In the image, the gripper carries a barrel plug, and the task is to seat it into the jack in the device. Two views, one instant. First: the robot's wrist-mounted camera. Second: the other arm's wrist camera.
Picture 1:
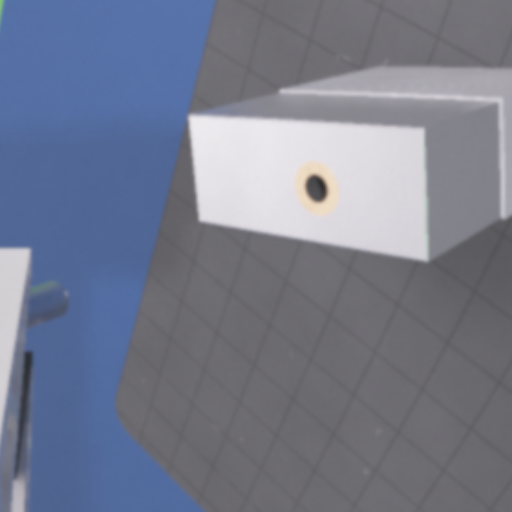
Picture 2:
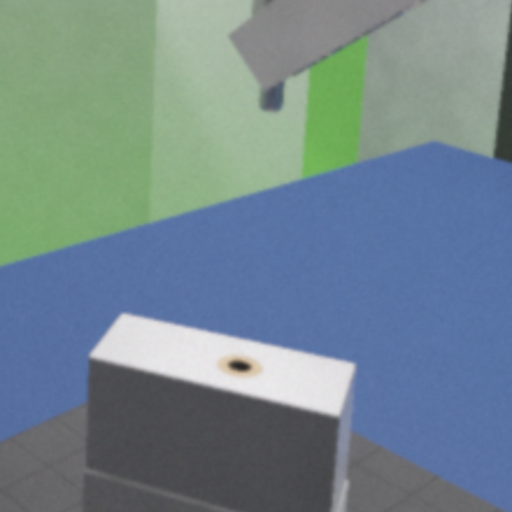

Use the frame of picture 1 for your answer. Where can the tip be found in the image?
(61, 297)

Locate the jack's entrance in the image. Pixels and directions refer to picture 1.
(316, 188)

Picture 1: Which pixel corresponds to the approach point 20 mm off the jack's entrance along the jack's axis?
(251, 213)

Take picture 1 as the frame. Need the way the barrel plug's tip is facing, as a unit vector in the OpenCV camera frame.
[0.77, -0.21, 0.61]

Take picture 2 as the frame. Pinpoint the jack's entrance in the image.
(239, 366)

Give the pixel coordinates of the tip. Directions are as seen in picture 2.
(270, 110)

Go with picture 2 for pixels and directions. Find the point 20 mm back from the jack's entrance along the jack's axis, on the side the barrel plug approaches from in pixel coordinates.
(244, 292)

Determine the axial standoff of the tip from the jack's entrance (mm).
67

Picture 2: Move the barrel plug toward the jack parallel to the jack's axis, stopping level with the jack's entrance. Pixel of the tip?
(253, 370)

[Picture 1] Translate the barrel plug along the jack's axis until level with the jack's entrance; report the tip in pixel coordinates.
(331, 192)

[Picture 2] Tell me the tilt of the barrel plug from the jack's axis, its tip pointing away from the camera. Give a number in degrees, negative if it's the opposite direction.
-1

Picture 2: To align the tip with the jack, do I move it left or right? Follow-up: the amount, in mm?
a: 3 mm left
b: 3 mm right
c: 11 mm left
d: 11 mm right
a

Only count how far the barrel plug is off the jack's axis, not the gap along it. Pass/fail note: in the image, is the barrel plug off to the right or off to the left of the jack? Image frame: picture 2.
Off to the right

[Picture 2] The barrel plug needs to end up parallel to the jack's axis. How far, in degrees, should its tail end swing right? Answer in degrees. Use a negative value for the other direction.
0

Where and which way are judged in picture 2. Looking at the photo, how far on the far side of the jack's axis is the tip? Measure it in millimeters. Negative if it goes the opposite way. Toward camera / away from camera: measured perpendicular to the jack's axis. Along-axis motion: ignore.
-1

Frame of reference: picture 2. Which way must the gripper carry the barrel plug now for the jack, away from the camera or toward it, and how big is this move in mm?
Away from the camera, 1 mm.

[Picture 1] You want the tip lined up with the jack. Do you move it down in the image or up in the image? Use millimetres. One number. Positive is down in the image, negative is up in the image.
-2

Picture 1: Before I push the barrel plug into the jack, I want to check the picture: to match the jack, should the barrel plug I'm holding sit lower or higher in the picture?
higher
